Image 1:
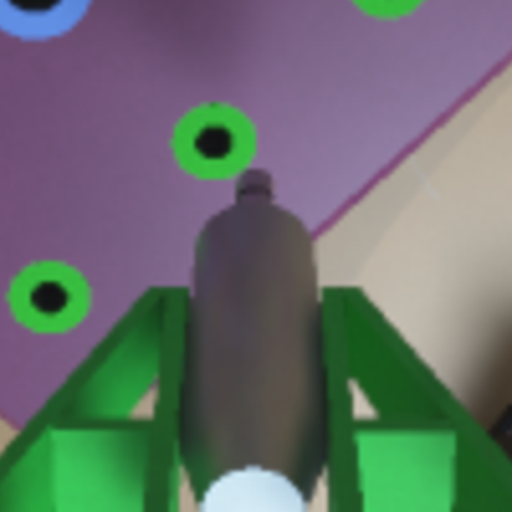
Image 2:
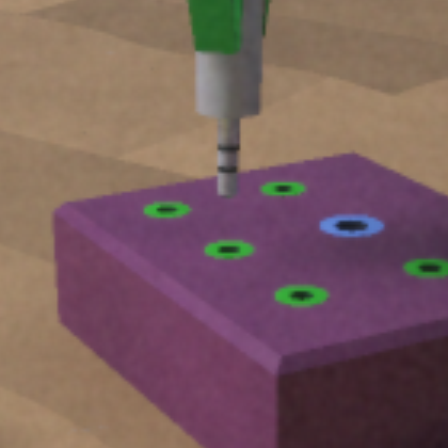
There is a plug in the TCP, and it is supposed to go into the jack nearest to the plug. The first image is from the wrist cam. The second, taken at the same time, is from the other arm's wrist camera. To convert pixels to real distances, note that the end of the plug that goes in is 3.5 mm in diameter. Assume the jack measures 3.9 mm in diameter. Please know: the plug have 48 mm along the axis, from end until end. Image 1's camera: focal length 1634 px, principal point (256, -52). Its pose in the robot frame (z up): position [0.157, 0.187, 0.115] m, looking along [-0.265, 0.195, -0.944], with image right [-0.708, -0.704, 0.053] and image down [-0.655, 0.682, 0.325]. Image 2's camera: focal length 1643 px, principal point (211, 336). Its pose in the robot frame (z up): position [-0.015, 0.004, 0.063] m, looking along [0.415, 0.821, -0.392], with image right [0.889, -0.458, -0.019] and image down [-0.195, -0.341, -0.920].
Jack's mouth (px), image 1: (214, 142)
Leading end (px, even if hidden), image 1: (255, 182)
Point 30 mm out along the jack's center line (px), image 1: (225, 302)
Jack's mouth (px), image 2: (229, 249)
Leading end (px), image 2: (227, 195)
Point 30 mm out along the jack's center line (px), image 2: (226, 74)
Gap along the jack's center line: 10.7 mm
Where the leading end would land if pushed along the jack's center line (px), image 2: (228, 257)
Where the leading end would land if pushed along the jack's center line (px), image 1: (249, 132)
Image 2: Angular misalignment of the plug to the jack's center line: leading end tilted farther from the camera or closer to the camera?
Closer
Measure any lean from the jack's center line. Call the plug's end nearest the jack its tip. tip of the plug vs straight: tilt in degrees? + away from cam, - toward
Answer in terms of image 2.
-3°
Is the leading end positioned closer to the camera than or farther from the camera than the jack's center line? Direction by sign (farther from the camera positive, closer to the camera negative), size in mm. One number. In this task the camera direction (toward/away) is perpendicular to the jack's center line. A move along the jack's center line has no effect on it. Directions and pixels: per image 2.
-3.6
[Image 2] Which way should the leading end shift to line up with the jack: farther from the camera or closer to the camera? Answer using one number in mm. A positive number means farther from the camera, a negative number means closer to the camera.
3.6
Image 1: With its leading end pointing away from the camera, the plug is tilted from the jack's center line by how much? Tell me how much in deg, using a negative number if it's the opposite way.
1
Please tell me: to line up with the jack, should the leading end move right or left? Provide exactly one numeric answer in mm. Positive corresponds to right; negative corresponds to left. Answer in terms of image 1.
-3.5
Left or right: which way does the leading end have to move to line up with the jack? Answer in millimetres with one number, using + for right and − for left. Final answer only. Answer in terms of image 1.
-3.5
